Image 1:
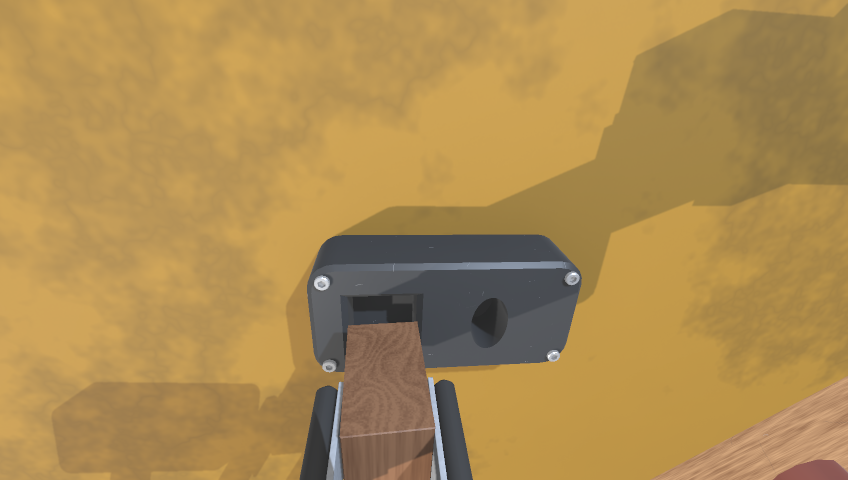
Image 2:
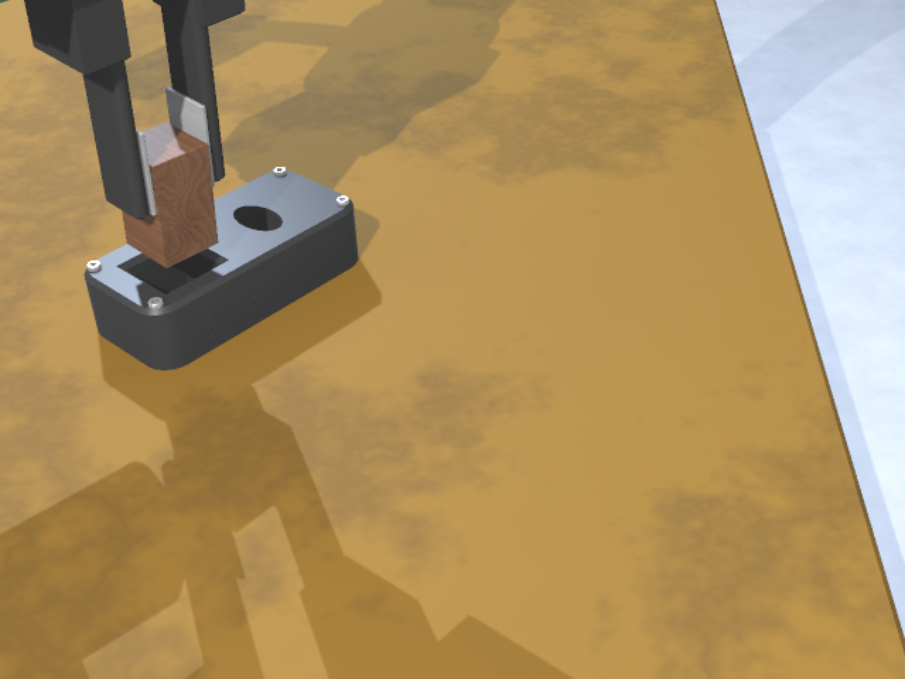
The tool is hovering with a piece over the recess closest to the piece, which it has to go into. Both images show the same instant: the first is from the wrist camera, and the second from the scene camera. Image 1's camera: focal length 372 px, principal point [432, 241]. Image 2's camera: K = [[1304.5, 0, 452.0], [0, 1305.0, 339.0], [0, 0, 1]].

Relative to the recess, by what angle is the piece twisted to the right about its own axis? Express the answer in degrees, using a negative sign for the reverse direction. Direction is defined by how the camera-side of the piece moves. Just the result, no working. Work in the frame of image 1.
0
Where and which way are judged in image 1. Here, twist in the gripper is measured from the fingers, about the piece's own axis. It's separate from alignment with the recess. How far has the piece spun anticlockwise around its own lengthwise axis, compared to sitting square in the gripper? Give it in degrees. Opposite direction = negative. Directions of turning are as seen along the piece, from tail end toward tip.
0
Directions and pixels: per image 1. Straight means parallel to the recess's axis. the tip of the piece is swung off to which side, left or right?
left
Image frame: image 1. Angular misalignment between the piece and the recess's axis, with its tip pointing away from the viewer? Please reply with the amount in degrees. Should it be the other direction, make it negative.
-3
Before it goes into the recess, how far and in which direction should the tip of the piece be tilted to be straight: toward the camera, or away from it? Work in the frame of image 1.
3° away from the camera
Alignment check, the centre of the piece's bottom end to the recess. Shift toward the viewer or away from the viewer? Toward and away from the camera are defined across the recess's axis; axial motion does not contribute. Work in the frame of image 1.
toward
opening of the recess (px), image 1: [382, 327]
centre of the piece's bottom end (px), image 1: [383, 348]
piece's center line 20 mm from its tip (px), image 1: [385, 399]
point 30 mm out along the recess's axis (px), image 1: [382, 396]
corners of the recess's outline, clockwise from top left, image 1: [346, 300], [417, 298], [415, 352], [349, 355]
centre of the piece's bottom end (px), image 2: [172, 243]
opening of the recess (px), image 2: [172, 263]
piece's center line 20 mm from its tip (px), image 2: [166, 192]
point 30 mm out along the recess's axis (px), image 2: [157, 186]
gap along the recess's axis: 8.5 mm
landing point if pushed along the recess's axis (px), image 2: [176, 264]
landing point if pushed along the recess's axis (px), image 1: [383, 332]
